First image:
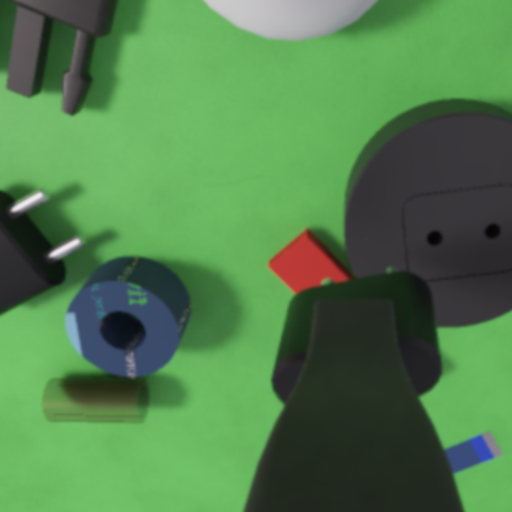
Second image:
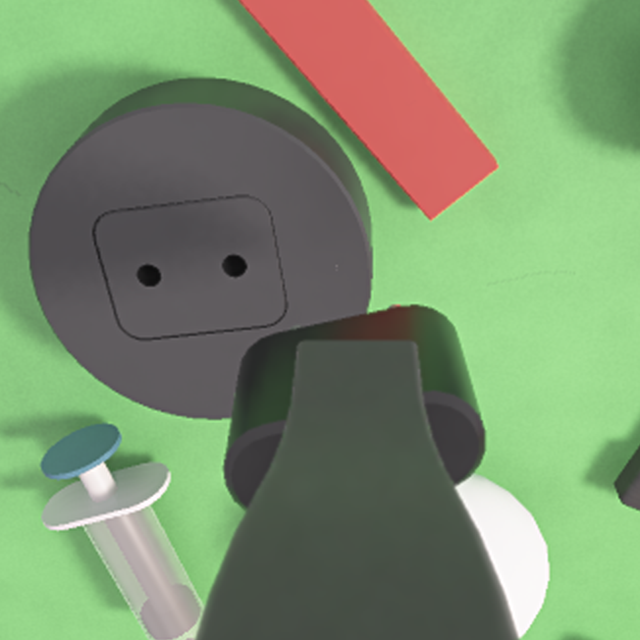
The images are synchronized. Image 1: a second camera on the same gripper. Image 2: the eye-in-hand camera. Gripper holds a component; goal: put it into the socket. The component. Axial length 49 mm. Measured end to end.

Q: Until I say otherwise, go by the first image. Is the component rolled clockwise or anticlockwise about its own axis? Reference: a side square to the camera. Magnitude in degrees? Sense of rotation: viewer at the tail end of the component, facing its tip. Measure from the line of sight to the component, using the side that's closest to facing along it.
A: anticlockwise, 15°
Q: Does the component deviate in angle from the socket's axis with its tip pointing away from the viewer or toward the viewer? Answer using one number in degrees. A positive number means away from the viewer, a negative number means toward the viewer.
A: -1
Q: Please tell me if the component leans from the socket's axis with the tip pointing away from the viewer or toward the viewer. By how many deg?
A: toward, 1°
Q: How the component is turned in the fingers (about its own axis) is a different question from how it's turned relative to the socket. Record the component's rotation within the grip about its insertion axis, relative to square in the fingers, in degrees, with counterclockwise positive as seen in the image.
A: +13°
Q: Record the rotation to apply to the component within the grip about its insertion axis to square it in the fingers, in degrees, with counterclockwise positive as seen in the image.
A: -13°
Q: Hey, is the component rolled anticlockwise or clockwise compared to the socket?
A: anticlockwise
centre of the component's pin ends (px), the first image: [360, 278]
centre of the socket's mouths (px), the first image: [463, 234]
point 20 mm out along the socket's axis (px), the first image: [474, 259]
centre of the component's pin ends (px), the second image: [347, 323]
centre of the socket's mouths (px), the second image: [191, 270]
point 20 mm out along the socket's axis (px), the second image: [176, 311]
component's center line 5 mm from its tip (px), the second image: [347, 335]
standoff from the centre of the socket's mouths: 28.6 mm
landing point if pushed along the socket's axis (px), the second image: [349, 263]
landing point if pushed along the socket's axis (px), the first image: [358, 240]
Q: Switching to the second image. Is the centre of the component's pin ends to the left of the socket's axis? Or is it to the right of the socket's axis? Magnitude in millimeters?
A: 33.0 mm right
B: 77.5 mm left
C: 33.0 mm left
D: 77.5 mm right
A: A
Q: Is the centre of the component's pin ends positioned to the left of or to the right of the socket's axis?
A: right
